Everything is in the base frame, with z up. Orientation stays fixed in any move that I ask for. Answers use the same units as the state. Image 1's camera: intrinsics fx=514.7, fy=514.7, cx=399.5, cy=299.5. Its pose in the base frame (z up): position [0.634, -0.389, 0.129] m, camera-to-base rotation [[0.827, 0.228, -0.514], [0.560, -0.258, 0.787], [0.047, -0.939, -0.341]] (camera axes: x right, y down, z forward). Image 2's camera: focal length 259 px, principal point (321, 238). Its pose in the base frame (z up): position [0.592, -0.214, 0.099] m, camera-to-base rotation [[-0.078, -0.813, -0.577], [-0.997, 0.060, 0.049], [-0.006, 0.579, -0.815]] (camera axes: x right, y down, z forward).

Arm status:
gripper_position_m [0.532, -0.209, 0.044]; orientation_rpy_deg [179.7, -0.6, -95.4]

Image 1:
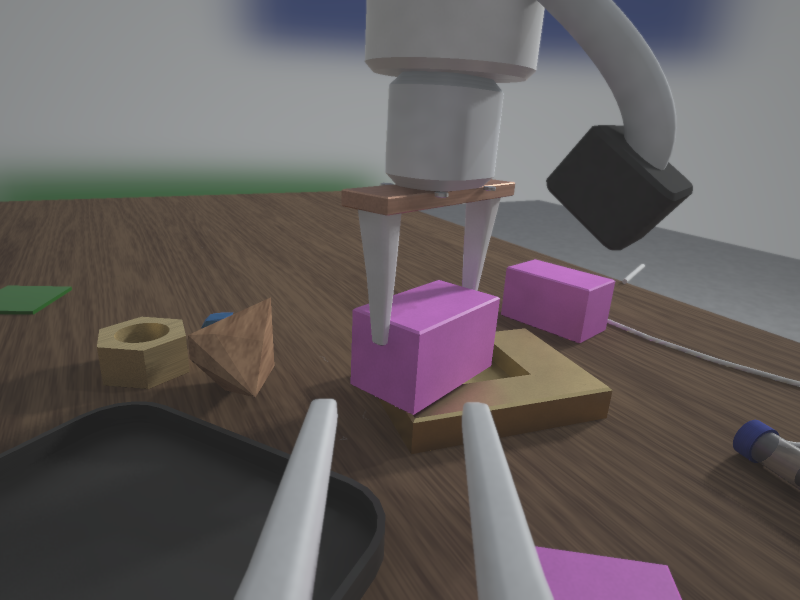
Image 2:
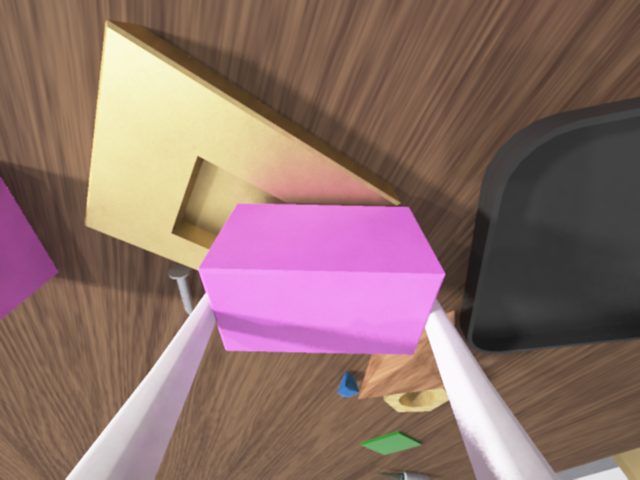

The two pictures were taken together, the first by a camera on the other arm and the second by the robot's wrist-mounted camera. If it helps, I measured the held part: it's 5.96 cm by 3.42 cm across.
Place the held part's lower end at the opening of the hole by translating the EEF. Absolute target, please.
[0.536, -0.186, 0.041]

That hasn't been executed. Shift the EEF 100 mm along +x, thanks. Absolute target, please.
[0.632, -0.209, 0.044]
